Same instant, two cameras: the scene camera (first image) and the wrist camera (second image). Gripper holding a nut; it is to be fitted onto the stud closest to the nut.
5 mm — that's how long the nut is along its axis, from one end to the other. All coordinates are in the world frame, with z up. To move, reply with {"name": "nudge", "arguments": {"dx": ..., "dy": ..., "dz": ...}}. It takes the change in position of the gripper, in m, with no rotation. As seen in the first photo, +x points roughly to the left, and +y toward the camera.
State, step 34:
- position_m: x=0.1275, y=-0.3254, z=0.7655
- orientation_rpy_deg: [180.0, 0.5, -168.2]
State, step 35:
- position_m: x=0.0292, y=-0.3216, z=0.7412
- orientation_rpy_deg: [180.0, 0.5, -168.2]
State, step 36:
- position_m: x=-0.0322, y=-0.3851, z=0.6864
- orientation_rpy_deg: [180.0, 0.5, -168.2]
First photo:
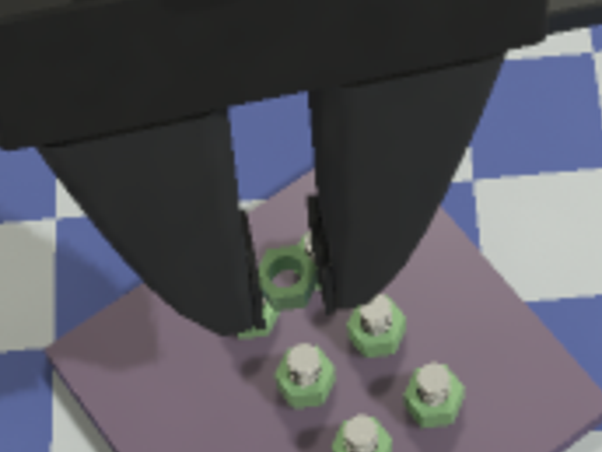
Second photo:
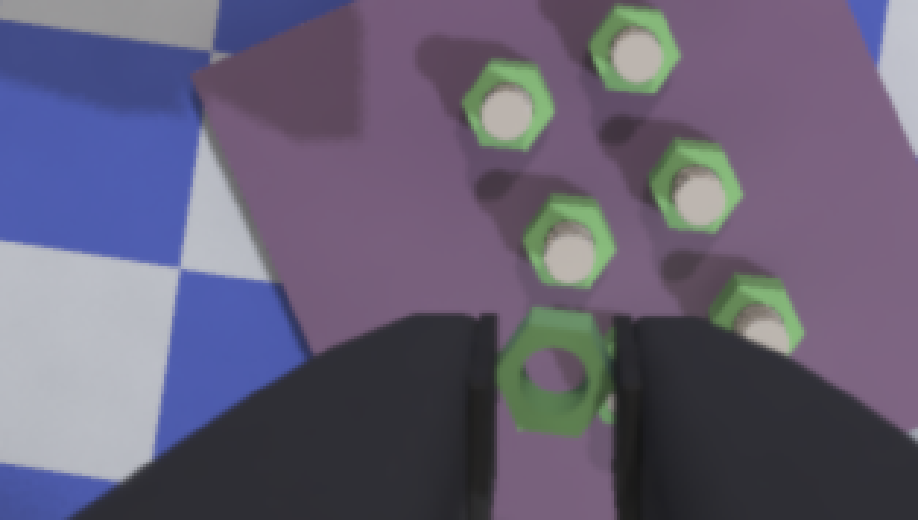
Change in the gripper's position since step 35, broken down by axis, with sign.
x=-0.0614, y=-0.0635, z=-0.0548
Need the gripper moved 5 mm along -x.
{"name": "nudge", "arguments": {"dx": -0.0050, "dy": 0.0000, "dz": 0.0000}}
